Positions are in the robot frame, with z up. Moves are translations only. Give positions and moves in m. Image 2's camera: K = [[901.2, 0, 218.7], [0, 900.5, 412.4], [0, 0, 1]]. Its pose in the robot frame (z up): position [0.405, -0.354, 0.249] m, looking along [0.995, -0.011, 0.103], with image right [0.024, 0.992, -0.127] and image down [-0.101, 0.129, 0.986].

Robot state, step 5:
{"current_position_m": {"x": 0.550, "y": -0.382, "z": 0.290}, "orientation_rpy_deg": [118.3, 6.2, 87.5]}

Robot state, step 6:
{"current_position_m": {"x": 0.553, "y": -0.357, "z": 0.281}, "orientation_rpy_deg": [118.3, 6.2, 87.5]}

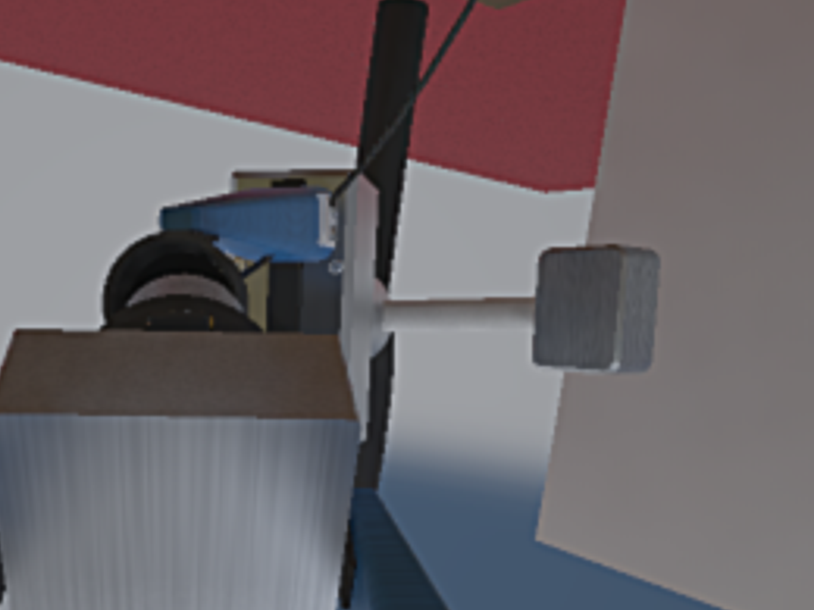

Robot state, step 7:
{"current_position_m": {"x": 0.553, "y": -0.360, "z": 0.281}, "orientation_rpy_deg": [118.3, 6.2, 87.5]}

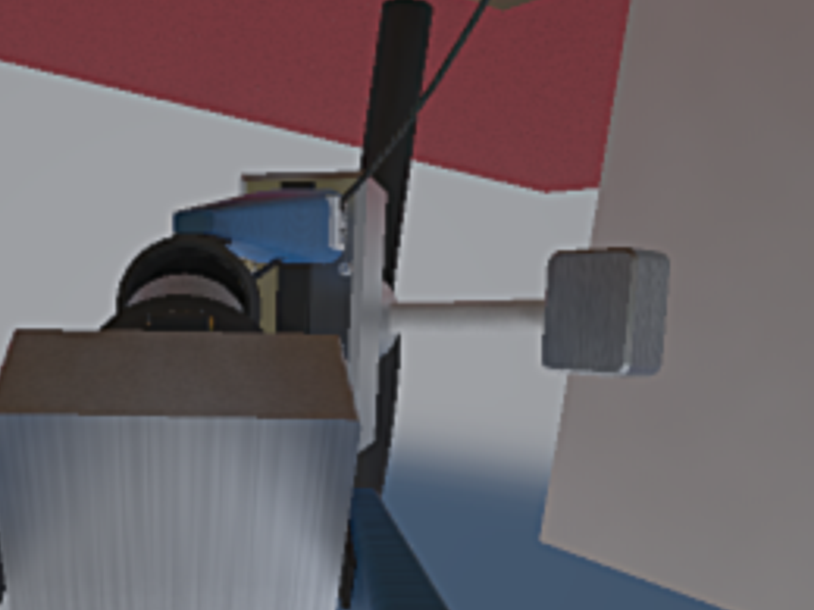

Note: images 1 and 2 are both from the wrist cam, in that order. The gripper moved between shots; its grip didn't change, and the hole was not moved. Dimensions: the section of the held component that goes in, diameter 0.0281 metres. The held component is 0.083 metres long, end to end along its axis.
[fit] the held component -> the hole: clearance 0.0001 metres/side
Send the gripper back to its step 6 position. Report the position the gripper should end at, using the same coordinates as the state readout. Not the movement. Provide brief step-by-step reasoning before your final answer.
Now at {"x": 0.553, "y": -0.360, "z": 0.281}
Move by {"x": 0.000, "y": 0.003, "z": 0.000}
x: 0.553 + 0.000 = 0.553
y: -0.360 + 0.003 = -0.357
z: 0.281 + 0.000 = 0.281
Answer: {"x": 0.553, "y": -0.357, "z": 0.281}
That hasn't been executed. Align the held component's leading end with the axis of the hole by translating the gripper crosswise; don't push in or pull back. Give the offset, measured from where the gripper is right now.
{"x": 0.000, "y": 0.000, "z": -0.002}
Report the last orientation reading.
[118.3, 6.2, 87.5]
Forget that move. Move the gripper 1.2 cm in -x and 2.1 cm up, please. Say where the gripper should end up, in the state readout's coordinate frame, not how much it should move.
{"x": 0.541, "y": -0.360, "z": 0.302}
